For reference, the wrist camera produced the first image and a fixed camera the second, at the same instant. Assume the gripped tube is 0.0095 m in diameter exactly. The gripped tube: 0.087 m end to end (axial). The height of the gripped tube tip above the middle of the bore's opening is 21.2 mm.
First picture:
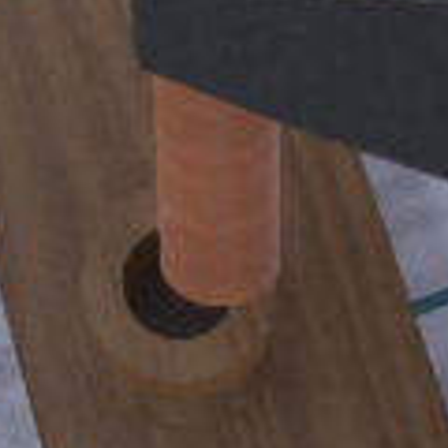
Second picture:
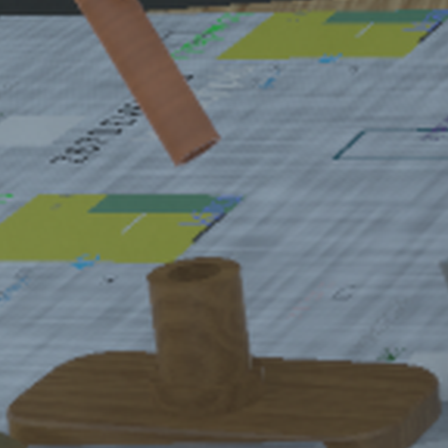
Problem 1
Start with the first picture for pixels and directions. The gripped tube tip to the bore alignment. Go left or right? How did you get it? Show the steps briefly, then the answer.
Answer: Lower end at (220, 260), bore at (178, 281)
Gap along the axis ≈ 21.2 mm
Pushed straight in, it lands at (220, 296)
Its miss has a component of 41.3 px right
Scale that way ≈ 11.38 px/mm
Offset = 41.3 / 11.38 = 3.6 mm
=> left
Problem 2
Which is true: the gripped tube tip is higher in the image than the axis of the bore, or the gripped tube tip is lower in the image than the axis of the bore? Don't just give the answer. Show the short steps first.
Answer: Lower end at (220, 260), bore at (178, 281)
Gap along the axis ≈ 21.2 mm
Pushed straight in, it lands at (220, 296)
Its miss has a component of 15.0 px down in the image
Scale that way ≈ 11.67 px/mm
Offset = 15.0 / 11.67 = 1.3 mm
=> lower
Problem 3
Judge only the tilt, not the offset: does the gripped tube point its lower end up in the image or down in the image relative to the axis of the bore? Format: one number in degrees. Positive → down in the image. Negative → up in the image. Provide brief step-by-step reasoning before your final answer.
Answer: Lower end at (220, 260)
10 mm back along its center line: (218, 170)
If it were straight, that would be at (220, 240)
The difference has a component of 74.4 px up in the image
At about 13.2 px/mm, that's 74.4 / 13.2 = 5.6 mm
Its tail end leans asin(5.6 / 10) = 34° that way, so its lower end points down in the image
=> 34
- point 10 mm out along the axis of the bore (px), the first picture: (176, 264)
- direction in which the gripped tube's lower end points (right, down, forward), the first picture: [0.06, 0.84, 0.54]
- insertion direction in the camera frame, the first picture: [0.07, 0.39, 0.92]
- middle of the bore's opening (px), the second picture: (193, 272)
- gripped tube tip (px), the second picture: (198, 152)
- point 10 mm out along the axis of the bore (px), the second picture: (186, 218)
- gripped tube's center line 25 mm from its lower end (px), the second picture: (124, 30)
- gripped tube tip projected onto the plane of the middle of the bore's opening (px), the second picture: (212, 266)
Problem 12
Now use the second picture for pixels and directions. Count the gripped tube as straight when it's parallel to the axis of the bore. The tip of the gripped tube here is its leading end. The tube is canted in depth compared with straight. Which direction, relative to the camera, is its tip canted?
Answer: Toward the camera
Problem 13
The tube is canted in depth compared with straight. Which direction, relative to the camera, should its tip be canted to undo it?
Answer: Away from the camera
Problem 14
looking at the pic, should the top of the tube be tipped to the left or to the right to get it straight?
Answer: right
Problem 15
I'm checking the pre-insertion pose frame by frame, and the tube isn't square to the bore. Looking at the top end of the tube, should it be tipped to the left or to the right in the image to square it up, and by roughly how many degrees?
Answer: To the right, about 24°
